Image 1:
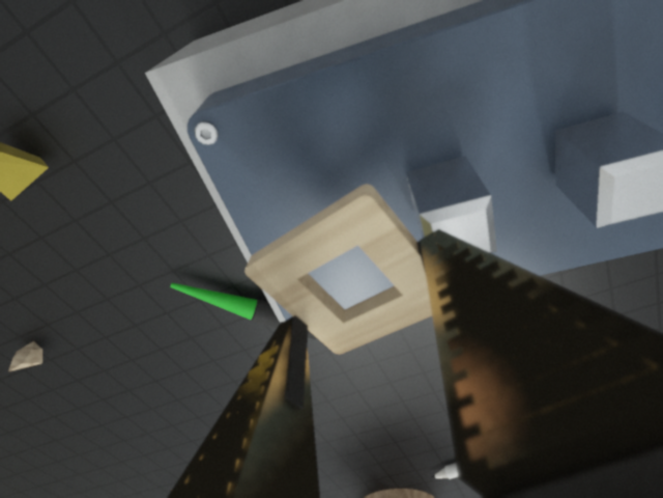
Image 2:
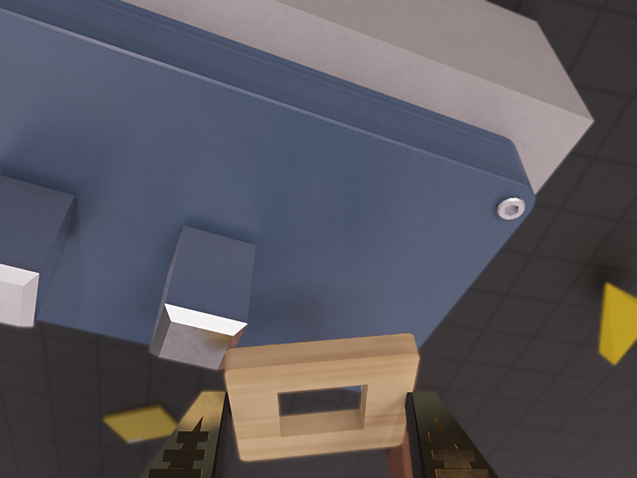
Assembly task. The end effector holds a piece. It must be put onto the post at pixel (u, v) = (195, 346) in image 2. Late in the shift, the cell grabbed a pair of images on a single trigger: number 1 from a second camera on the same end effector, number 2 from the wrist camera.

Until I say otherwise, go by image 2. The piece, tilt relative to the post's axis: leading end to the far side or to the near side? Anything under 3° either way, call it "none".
none
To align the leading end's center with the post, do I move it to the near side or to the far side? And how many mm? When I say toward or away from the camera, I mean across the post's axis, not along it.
near side, 7 mm
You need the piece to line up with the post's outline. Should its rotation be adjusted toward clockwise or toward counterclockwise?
It should be adjusted toward clockwise.
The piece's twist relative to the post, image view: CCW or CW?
CCW
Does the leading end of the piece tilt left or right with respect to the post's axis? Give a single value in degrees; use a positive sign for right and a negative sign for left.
-6
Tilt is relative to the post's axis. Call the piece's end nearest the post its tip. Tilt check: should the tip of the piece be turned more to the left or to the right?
right
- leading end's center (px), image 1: x=351, y=273
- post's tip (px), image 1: x=461, y=238
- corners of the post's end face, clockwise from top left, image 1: x=431, y=223, x=485, y=209, x=490, y=252, x=439, y=264
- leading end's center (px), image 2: x=320, y=391
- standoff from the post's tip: 4 mm
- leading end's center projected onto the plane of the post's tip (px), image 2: x=320, y=376
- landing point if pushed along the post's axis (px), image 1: x=350, y=264
